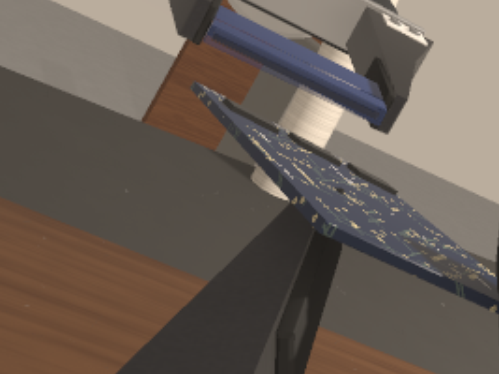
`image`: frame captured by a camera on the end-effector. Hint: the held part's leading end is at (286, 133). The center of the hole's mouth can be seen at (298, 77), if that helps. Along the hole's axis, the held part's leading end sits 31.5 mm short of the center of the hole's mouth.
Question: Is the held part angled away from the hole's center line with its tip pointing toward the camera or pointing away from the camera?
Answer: Away
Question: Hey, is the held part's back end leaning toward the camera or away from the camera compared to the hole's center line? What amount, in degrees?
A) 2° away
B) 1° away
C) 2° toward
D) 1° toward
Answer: C
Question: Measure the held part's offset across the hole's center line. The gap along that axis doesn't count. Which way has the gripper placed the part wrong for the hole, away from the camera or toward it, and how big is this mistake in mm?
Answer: Away from the camera, 2 mm.
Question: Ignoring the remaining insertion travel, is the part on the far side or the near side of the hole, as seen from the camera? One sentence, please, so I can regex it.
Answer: It is on the far side.
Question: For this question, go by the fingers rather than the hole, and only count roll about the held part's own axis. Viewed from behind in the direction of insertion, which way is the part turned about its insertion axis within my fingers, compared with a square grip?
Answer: Clockwise
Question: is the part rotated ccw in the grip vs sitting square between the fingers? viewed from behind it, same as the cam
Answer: no
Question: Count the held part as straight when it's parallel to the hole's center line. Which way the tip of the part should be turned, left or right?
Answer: It should be turned to the right.
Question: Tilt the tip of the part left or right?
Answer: Right
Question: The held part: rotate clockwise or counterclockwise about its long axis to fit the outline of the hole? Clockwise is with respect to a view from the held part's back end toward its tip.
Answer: Counterclockwise
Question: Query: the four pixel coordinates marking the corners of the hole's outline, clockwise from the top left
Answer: (214, 32), (380, 113), (376, 120), (210, 40)
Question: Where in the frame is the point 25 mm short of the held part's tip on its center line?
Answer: (331, 174)
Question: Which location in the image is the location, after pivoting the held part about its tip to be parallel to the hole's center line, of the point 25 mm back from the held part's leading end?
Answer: (286, 184)
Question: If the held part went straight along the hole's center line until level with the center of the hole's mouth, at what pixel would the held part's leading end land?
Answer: (286, 87)
